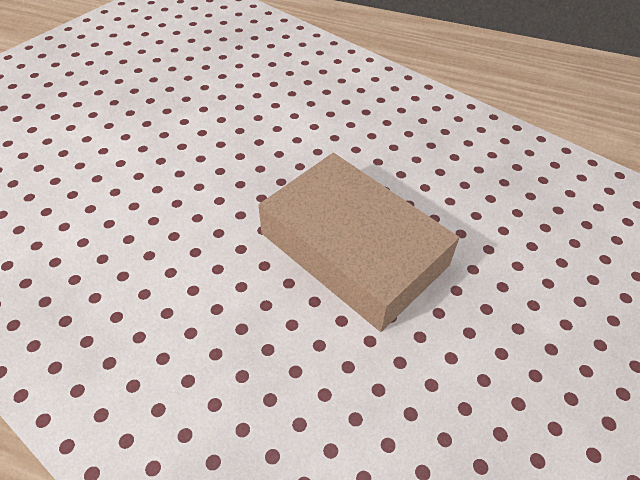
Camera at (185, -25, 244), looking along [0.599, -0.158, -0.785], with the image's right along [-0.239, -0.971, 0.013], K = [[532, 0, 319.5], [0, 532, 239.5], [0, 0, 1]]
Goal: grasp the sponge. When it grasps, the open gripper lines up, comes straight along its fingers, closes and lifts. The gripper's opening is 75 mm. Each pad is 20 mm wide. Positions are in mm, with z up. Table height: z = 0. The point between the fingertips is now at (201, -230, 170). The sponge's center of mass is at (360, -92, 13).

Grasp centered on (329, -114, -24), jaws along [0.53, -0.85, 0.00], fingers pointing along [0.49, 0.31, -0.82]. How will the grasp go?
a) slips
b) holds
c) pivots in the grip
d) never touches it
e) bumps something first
e
